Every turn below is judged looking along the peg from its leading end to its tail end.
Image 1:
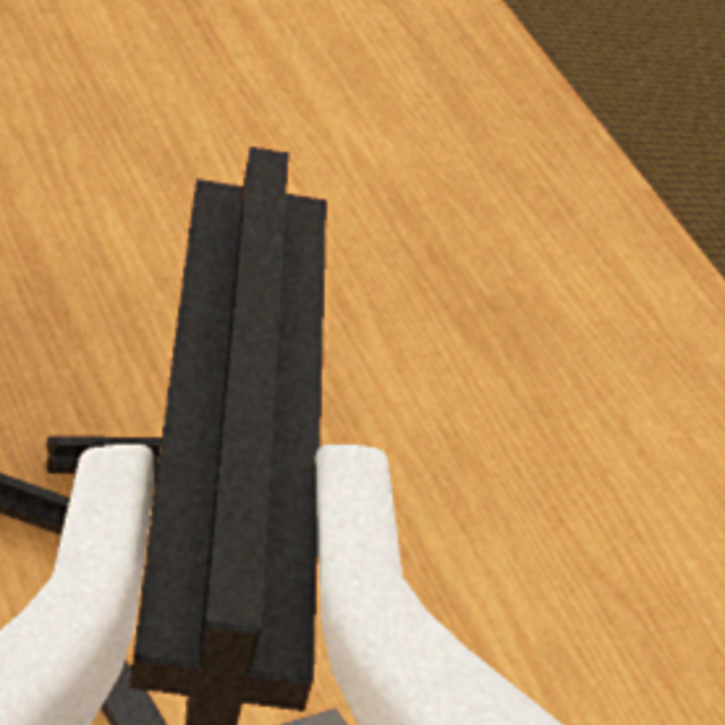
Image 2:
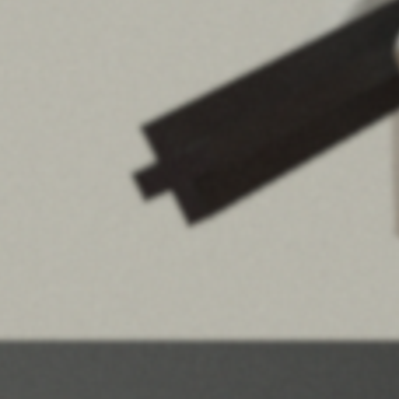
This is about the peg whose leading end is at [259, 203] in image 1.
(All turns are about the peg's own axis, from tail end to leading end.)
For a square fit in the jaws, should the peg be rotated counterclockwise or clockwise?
clockwise

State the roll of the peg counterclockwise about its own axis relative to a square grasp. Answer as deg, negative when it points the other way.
10
